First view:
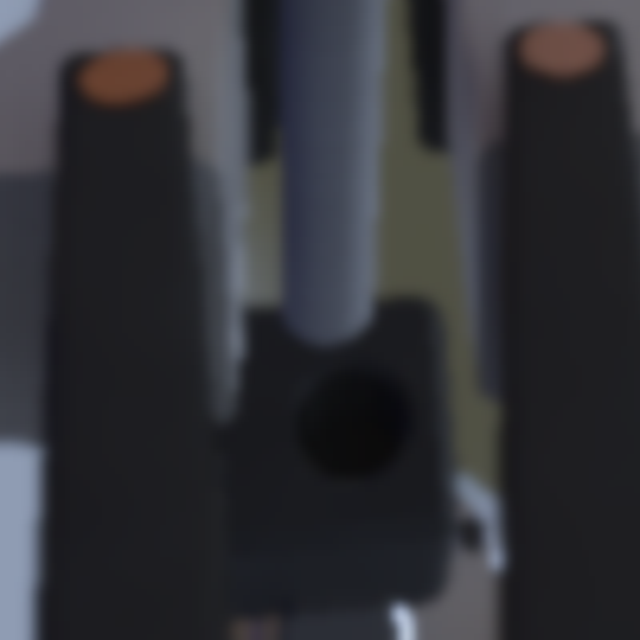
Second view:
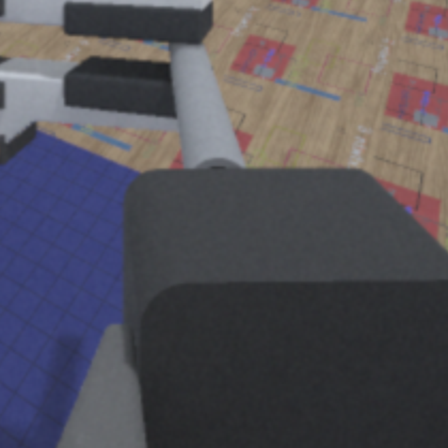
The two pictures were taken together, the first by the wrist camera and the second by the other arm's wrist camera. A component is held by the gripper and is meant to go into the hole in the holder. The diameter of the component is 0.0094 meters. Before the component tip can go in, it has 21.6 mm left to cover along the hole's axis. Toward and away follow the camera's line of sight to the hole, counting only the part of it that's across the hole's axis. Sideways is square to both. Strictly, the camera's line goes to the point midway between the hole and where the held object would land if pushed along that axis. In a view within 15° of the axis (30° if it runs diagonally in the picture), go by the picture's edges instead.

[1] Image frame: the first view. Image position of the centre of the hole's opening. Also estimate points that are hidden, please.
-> (352, 419)

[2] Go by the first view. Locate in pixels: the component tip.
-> (327, 302)

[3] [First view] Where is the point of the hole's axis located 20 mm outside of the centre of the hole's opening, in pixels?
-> (355, 333)

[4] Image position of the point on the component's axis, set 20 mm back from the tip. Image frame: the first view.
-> (329, 182)

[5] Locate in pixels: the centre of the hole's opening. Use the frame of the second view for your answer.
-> (239, 263)

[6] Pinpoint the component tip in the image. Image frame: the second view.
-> (219, 189)

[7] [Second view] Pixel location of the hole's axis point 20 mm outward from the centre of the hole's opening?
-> (202, 176)

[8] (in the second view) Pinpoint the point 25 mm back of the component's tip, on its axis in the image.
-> (203, 121)

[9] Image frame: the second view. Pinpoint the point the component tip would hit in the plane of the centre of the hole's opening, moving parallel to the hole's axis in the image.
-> (264, 289)

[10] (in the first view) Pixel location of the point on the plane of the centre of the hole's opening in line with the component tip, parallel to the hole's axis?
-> (325, 396)

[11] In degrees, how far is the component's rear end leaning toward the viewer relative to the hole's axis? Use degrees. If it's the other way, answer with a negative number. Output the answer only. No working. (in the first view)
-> -6

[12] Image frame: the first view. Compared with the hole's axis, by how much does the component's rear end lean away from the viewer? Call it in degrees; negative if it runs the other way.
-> +6

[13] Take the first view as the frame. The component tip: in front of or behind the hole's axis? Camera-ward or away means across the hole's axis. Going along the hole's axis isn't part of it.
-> behind

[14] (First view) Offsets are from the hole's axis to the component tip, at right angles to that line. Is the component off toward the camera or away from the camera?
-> away from the camera

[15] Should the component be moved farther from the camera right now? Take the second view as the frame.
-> No
